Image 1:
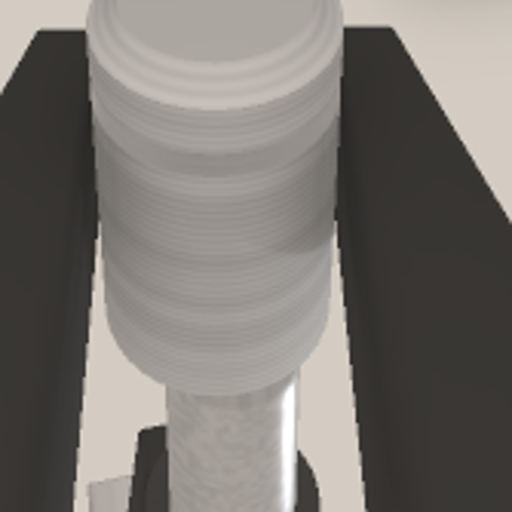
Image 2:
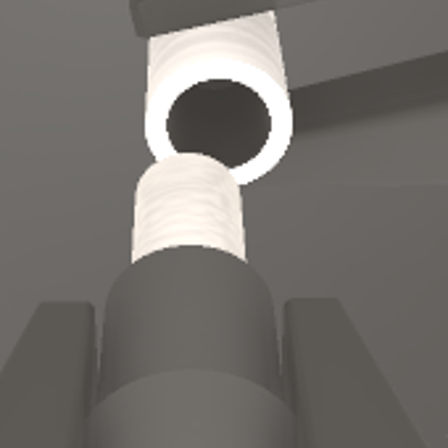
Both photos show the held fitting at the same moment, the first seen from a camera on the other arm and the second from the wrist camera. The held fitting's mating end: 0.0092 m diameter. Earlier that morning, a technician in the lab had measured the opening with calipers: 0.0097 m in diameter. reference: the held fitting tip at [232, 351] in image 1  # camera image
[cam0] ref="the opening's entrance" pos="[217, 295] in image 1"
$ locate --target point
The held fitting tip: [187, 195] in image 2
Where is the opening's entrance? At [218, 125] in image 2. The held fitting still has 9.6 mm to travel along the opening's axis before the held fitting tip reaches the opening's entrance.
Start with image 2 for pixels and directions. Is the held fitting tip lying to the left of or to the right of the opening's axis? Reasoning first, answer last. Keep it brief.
Leading end at [187, 195], opening at [218, 125]
Gap along the axis ≈ 9.6 mm
Pushed straight in, it lands at [187, 140]
Its miss has a component of 32.0 px left
Scale that way ≈ 10.59 px/mm
Offset = 32.0 / 10.59 = 3.0 mm
Final answer: Left

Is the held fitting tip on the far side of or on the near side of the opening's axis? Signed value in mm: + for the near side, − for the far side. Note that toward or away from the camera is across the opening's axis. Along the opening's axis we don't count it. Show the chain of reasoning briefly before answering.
Image 2: leading end at [187, 195], opening at [218, 125]
Image 1: leading end at [232, 351], opening at [217, 295]
Let g be the gap along the axis, d the offset away from image 2's camera, and s the offset to the right in image 2
s ≈ -3.0 mm
In image 2 it looks 6.0 mm out along the axis: 0.49 g + 0.87 d + 0.02 s = 6.0
In image 1 it looks 3.5 mm out along the axis: 0.63 g - 0.14 d + 0.77 s = 3.5
Solving: g = 9.6 mm, d = 1.6 mm
Final answer: -1.6
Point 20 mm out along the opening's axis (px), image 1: [219, 490]
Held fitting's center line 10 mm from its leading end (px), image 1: [232, 443]
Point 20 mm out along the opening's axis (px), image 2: [226, 248]
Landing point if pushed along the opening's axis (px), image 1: [232, 252]
